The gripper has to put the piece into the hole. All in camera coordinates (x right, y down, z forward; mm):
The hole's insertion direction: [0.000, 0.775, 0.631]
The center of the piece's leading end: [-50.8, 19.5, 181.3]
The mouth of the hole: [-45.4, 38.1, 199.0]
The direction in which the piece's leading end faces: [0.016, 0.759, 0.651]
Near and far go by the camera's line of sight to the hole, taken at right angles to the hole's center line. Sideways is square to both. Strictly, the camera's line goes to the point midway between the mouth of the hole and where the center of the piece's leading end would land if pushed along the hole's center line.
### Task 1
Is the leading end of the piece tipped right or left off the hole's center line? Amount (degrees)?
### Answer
right, 1°
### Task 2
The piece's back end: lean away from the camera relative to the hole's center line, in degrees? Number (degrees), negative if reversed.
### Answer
-1
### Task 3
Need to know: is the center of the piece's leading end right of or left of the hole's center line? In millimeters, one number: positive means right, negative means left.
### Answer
-5.8
